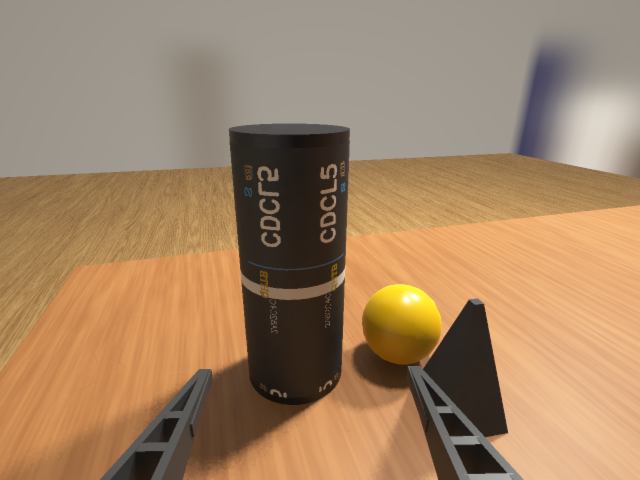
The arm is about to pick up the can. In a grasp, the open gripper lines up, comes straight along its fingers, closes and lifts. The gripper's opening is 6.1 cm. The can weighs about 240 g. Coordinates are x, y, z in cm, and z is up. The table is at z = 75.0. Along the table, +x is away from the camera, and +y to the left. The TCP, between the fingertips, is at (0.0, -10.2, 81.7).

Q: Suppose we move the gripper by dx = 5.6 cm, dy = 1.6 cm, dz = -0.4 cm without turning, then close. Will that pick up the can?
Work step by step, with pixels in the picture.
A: Open fingertips: (212, 292) and (345, 291)
Their height above the table: 6.3 cm
Way in: clear.
The fingers overlap it by 0.5 cm from their tips.
They only catch its edge, so the first finger pushes it aside.
Answer: No.
